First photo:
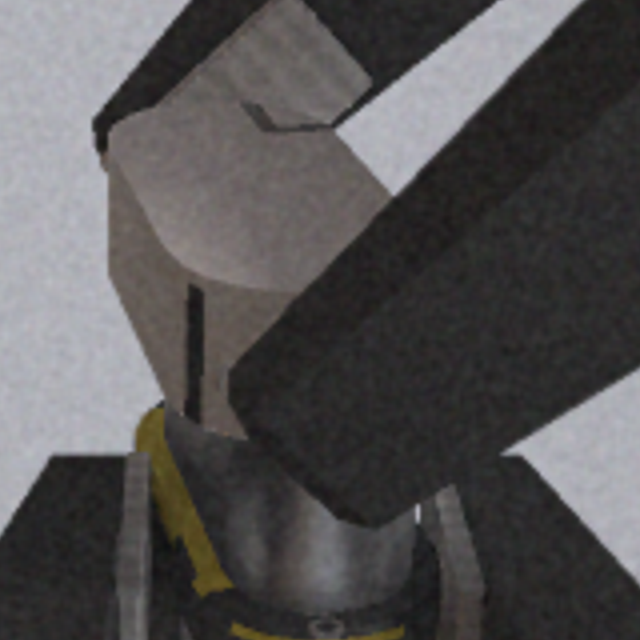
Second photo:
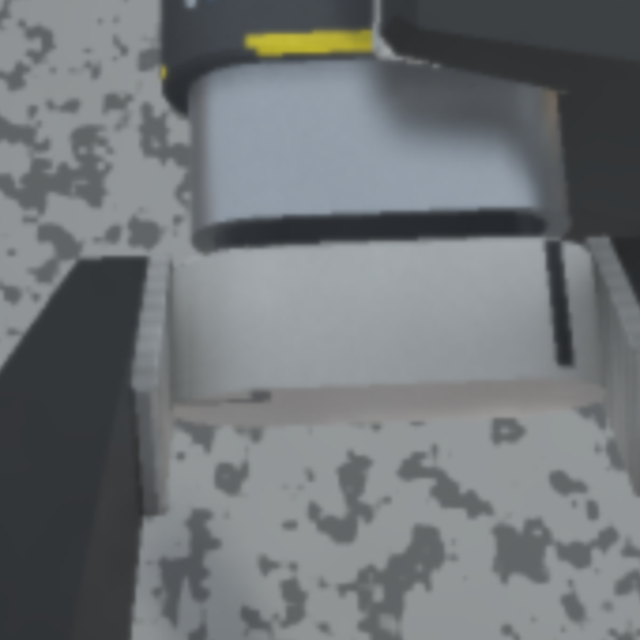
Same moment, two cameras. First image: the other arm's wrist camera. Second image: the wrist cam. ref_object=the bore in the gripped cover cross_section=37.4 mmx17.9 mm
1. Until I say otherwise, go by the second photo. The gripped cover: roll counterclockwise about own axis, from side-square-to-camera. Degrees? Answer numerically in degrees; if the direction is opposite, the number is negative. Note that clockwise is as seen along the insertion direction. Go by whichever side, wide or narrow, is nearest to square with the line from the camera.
-3

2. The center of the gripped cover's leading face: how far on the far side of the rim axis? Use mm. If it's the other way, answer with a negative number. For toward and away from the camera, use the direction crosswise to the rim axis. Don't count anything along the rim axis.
3

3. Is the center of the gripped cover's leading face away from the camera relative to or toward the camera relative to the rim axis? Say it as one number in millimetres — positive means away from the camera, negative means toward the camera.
3

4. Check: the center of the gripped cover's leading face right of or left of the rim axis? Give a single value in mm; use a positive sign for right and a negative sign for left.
0

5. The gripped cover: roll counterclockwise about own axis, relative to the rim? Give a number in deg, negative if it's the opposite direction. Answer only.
0
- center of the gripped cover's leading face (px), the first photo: (251, 322)
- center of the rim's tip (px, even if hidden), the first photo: (286, 343)
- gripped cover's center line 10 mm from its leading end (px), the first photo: (255, 214)
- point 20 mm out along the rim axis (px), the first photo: (296, 124)
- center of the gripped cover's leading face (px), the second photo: (380, 269)
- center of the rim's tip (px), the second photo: (379, 236)
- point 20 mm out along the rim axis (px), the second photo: (393, 454)
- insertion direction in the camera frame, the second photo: [-0.03, -0.91, 0.40]
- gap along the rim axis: 2 mm
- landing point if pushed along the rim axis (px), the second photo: (378, 245)
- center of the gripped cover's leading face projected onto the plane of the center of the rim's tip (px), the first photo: (250, 347)

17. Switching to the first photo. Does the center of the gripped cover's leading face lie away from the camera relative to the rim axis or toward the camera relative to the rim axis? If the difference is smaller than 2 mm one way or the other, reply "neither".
neither
